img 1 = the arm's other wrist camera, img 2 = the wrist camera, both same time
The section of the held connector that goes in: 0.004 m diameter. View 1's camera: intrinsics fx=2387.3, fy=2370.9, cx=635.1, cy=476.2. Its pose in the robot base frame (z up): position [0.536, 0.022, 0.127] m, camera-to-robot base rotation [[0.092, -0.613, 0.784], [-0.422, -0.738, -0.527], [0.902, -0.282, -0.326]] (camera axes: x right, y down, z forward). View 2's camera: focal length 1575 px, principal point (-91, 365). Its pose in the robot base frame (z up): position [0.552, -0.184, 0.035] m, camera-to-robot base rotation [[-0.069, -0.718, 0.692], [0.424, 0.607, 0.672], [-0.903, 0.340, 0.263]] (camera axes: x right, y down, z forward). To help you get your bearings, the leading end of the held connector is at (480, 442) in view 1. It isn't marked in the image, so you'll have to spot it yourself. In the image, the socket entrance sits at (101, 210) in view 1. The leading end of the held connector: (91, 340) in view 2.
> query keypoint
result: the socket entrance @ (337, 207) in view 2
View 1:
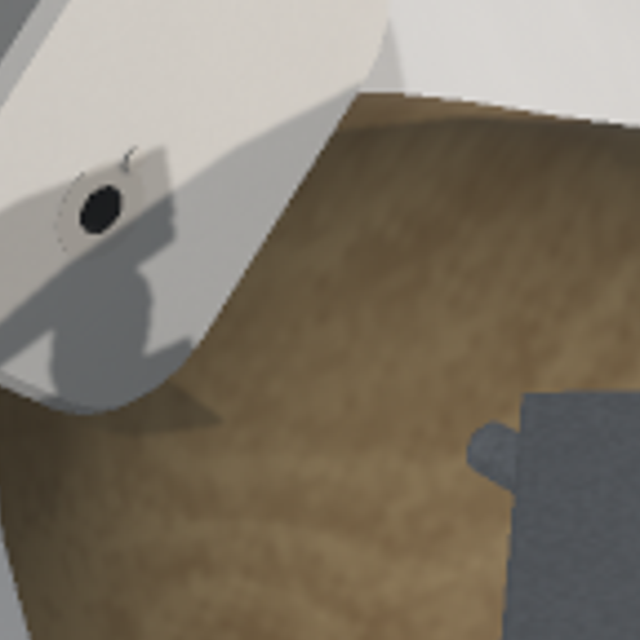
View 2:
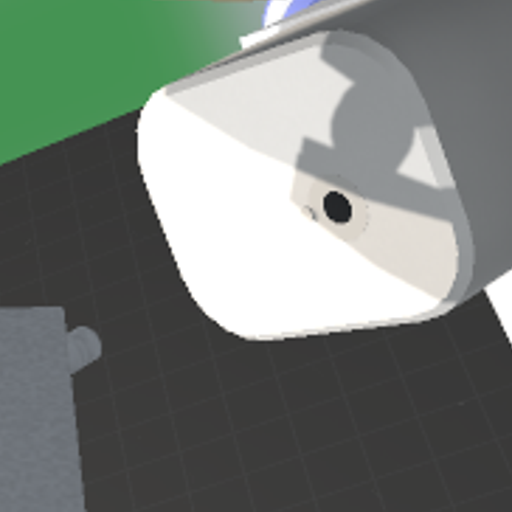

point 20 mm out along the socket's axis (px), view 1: (269, 317)
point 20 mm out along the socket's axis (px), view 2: (228, 269)
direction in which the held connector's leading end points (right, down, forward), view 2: [0.76, -0.45, 0.47]
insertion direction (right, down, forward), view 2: [0.76, -0.41, 0.50]
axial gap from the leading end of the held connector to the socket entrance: 41.6 mm
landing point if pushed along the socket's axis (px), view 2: (332, 203)
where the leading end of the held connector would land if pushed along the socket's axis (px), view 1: (109, 207)
